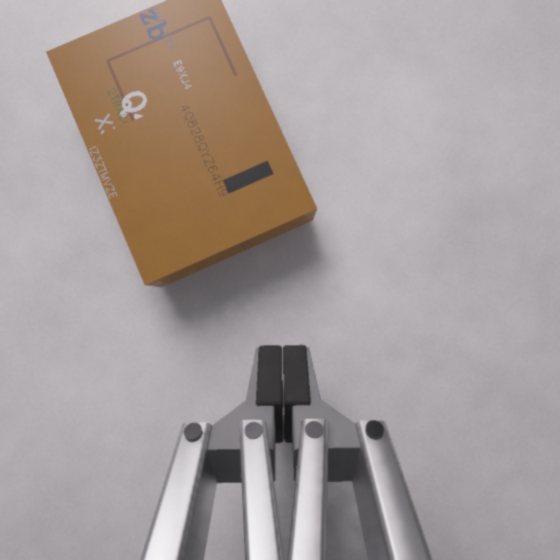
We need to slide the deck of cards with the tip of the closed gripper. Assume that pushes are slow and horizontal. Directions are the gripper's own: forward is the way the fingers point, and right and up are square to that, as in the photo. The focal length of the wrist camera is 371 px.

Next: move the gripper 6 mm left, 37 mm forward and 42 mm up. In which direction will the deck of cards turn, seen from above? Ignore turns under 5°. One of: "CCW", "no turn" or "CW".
CCW
